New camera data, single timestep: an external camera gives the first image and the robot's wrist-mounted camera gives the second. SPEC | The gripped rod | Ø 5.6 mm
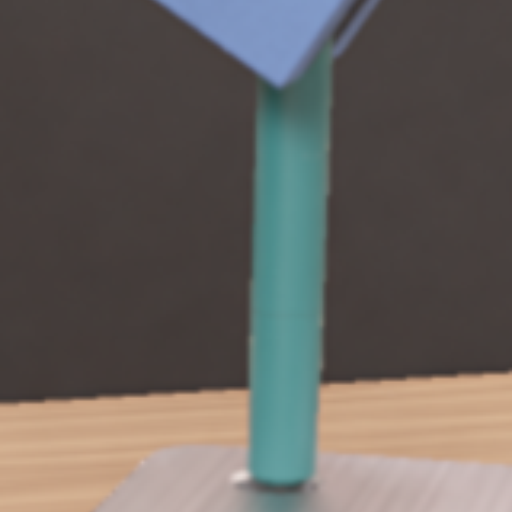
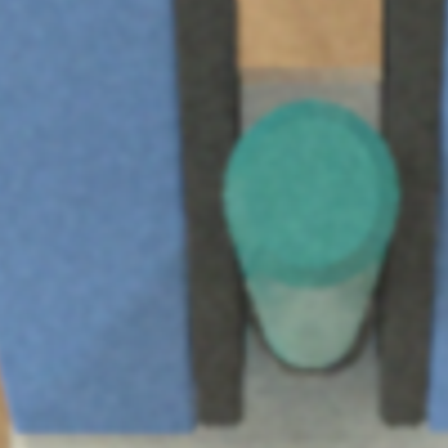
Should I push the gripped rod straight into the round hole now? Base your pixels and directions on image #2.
Yes. It's lined up and straight, so guide it straight in.
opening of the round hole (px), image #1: [276, 481]
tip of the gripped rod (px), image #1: [281, 480]
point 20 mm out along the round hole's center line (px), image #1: [284, 234]
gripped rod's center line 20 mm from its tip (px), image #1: [289, 232]
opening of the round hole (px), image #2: [311, 309]
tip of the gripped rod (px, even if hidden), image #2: [310, 317]
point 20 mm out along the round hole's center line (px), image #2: [311, 281]
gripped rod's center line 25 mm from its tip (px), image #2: [310, 281]
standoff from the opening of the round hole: 0 mm
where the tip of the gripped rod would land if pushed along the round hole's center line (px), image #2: [310, 317]
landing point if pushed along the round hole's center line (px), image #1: [281, 481]
